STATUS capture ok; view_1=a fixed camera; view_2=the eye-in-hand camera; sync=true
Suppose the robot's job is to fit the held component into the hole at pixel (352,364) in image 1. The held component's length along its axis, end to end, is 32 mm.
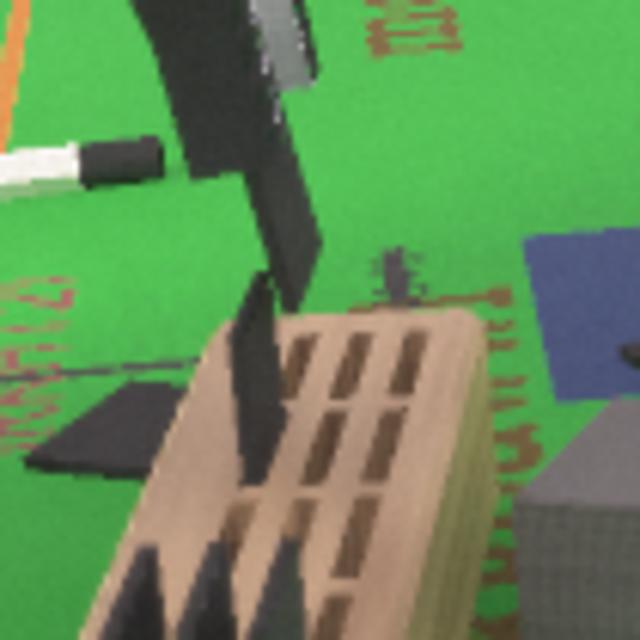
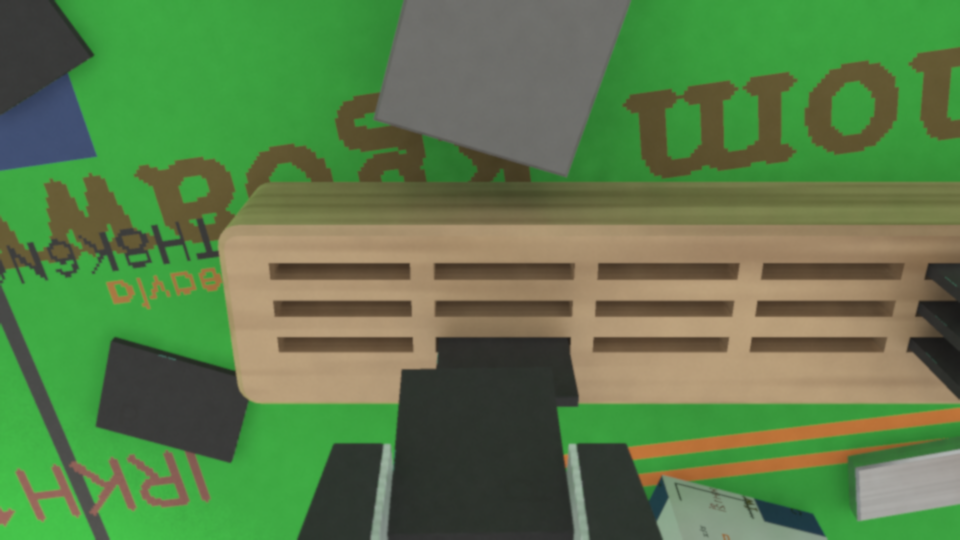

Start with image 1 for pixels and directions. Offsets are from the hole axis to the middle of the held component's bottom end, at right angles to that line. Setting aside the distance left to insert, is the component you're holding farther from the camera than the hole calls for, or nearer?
Nearer
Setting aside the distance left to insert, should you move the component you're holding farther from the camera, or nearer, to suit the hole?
Farther
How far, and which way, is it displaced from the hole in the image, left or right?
5.0 mm left
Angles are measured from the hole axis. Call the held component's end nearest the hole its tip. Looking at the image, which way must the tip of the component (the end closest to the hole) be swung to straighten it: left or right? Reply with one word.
left
